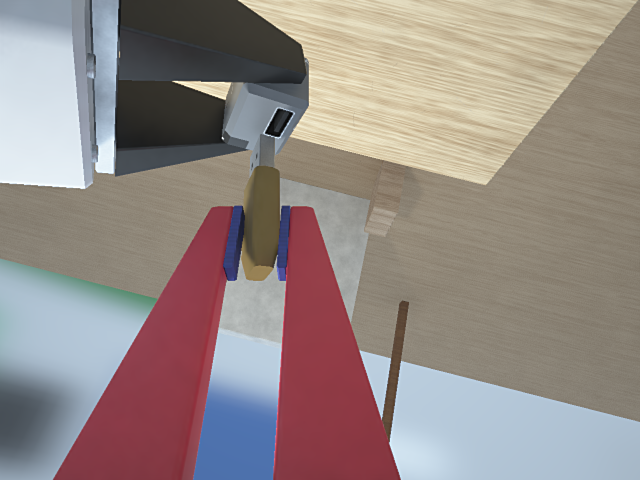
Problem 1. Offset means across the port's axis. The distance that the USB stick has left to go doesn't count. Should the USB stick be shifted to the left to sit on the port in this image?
No

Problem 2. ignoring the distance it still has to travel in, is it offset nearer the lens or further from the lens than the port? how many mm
further from the lens, 6 mm

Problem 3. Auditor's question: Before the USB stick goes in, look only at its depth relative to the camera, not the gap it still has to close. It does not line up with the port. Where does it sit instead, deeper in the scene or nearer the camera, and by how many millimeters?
Deeper in the scene, 6 mm

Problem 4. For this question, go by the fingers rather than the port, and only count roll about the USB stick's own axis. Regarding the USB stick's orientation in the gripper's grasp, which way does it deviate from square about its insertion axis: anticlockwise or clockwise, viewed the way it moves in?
Clockwise

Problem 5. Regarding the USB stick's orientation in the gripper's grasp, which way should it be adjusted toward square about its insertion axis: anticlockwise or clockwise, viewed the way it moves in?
Anticlockwise

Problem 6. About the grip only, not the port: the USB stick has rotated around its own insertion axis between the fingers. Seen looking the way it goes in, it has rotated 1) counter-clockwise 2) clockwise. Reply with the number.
2
